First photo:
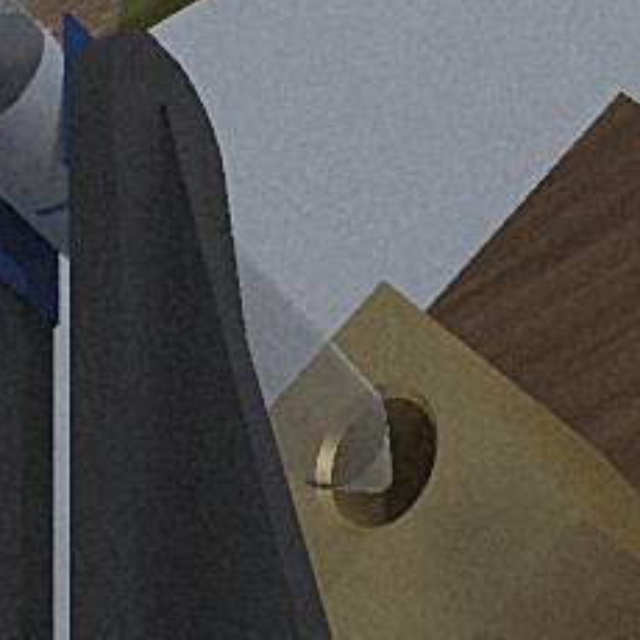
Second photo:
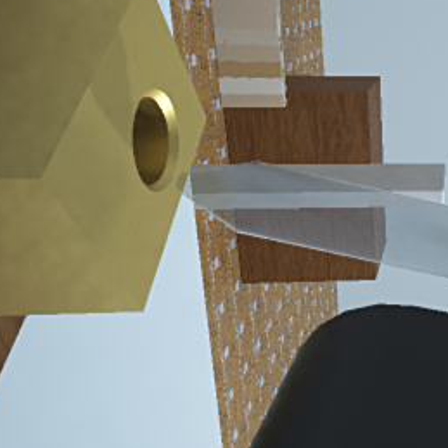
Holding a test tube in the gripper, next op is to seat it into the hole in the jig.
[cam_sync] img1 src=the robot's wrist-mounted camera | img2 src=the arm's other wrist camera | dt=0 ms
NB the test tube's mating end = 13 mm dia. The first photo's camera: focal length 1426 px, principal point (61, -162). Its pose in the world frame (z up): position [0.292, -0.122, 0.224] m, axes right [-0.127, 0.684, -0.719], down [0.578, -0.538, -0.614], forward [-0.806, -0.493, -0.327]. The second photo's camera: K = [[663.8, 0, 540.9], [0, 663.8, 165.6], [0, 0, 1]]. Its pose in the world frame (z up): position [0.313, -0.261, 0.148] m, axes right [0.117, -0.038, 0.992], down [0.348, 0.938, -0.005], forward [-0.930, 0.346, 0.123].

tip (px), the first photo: (379, 478)
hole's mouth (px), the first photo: (375, 456)
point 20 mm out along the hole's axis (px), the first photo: (264, 375)
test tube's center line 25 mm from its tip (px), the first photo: (274, 370)
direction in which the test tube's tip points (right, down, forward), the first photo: [0.55, 0.67, 0.49]
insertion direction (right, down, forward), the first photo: [0.72, 0.61, 0.33]
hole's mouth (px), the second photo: (157, 140)
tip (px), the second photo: (180, 181)
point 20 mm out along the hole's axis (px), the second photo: (271, 140)
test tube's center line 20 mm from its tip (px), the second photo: (295, 207)
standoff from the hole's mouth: 0.60 cm
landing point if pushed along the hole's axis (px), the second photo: (143, 181)
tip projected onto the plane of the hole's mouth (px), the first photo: (412, 502)

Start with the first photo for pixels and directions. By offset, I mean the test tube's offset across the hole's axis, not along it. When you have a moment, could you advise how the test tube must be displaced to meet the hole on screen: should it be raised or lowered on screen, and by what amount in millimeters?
Raised, 1.7 mm

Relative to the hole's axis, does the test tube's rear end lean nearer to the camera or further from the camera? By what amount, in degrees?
nearer, 12.5°

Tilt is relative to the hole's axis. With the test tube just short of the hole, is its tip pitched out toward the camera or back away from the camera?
Back away from the camera

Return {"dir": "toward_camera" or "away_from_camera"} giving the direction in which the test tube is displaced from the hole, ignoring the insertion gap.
{"dir": "toward_camera"}

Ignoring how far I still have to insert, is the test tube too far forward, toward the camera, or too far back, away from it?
It's too far forward.

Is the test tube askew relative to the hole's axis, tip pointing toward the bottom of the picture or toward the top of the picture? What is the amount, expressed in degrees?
down, 6.1°
